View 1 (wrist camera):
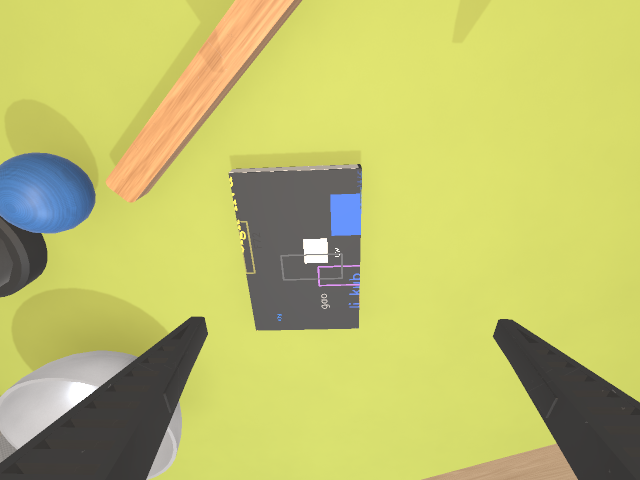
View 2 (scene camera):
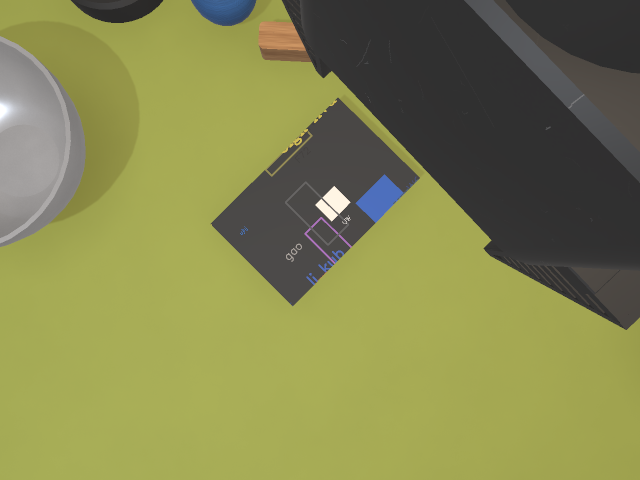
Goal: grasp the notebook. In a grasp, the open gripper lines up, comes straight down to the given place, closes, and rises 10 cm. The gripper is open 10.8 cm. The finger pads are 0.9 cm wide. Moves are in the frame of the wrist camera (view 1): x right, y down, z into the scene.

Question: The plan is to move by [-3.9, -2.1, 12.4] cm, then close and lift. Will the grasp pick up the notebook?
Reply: No.
